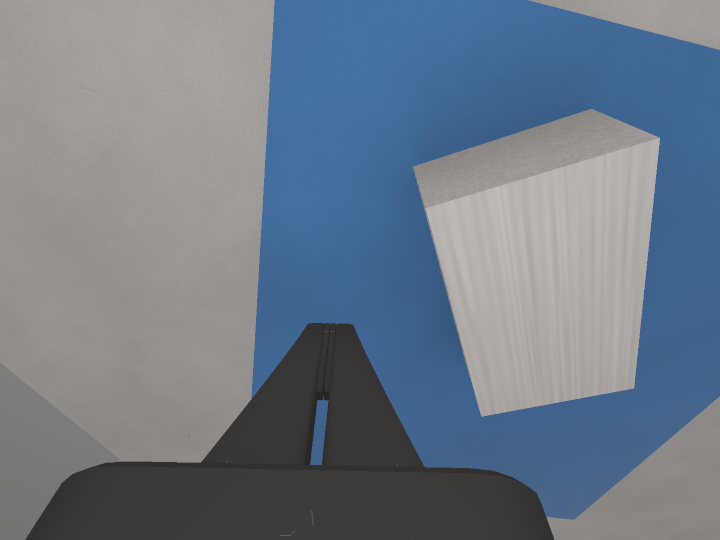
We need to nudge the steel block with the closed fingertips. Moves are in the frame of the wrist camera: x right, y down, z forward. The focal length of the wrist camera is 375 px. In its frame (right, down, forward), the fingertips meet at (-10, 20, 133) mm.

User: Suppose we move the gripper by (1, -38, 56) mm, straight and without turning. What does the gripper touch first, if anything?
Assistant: The table
